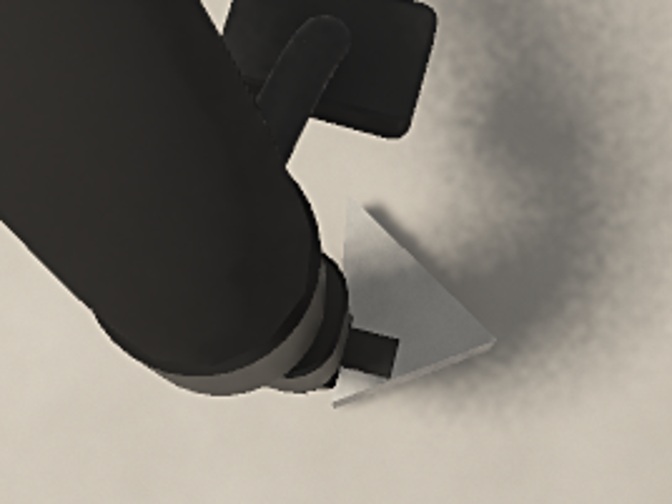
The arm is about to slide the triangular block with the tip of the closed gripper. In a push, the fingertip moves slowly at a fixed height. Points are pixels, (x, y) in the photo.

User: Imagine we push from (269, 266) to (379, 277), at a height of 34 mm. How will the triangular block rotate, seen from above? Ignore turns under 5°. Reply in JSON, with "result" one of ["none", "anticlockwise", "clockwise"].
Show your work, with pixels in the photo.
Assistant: In the photo, it goes mostly right.
The center of mass is at (391, 316).
The push's line passes above the center of mass.
Pushing right, above the center of mass, turns it clockwise.
Answer: {"result": "clockwise"}
